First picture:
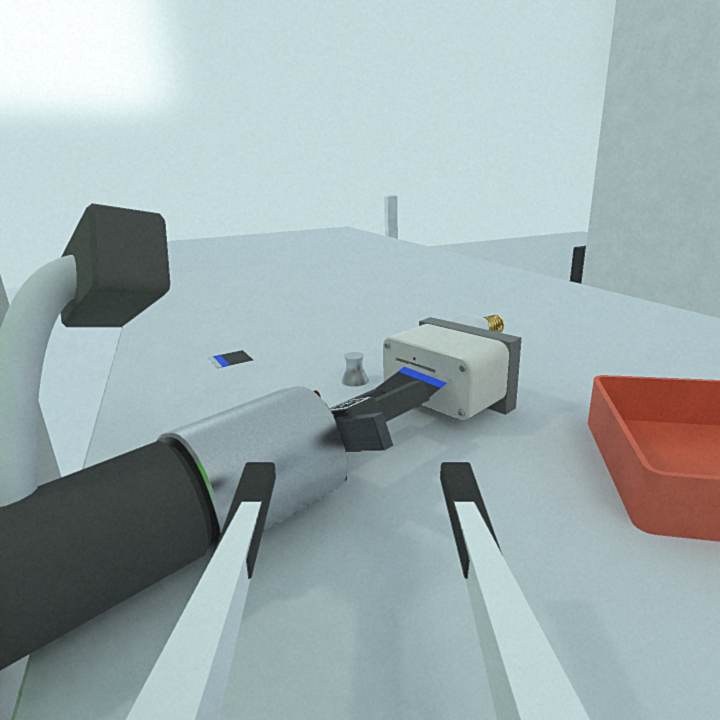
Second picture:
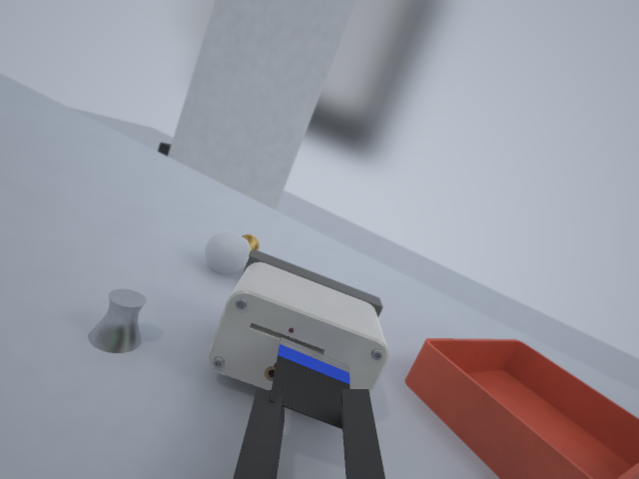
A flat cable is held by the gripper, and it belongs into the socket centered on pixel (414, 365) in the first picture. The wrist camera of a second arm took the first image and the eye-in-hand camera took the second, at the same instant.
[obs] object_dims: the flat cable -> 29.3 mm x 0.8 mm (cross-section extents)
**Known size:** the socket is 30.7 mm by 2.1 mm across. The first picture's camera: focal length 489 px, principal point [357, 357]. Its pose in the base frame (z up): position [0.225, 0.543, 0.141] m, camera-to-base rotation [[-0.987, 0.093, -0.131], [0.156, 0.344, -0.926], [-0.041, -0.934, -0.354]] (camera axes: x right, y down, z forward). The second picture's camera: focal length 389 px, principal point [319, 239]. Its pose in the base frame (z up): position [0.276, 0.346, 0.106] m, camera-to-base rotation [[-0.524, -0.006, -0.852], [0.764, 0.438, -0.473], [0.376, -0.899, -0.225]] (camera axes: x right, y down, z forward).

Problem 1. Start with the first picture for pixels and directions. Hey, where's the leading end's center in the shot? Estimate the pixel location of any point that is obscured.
[428, 371]
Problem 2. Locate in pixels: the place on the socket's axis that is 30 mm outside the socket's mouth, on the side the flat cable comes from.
[378, 380]
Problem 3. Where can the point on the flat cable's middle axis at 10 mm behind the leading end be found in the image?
[418, 379]
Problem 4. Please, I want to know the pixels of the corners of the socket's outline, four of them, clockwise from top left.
[395, 357], [434, 370], [434, 373], [395, 360]
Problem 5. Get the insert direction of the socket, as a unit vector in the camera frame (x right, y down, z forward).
[0.73, -0.27, 0.63]
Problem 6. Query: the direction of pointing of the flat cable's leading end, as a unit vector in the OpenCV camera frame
[0.68, -0.45, 0.59]
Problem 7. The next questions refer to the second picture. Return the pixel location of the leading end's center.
[315, 352]
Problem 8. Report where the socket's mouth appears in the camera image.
[287, 339]
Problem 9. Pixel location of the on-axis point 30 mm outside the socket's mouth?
[279, 386]
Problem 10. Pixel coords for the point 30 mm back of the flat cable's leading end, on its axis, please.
[311, 416]
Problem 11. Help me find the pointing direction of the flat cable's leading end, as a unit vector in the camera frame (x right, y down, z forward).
[0.03, -0.42, 0.91]
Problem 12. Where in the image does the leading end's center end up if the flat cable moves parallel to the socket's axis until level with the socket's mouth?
[315, 350]
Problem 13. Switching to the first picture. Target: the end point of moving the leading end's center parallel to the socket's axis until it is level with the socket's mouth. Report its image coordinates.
[430, 370]
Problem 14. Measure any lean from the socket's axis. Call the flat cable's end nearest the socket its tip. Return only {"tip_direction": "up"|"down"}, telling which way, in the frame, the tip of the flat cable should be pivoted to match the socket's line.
{"tip_direction": "down"}
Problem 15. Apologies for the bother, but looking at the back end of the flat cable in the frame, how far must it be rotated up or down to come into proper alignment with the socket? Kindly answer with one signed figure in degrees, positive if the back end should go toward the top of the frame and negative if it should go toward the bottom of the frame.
+11°
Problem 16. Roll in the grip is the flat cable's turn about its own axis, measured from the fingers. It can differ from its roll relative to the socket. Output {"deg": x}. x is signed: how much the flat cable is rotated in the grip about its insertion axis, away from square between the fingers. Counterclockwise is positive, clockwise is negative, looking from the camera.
{"deg": -28}
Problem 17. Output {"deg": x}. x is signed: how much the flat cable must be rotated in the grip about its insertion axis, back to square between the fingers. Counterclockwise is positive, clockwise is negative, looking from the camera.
{"deg": 28}
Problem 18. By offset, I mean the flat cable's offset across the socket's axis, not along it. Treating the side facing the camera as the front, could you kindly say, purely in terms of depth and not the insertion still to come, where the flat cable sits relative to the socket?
In front of it
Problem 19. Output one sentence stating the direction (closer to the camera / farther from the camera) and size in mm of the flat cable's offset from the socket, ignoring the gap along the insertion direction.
The flat cable is 10 mm closer to the camera.
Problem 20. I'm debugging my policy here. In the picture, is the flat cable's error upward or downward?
Downward
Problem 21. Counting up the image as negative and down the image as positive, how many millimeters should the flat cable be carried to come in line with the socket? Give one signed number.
-7 mm
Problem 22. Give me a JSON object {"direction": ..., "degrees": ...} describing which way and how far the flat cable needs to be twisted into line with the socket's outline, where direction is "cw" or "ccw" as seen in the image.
{"direction": "ccw", "degrees": 5}
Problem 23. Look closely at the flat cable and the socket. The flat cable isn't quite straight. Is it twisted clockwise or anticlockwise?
clockwise
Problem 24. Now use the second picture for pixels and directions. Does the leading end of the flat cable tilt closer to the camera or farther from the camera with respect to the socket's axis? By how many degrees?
closer, 11 deg
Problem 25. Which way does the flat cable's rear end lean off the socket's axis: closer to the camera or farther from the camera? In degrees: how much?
farther, 11 deg
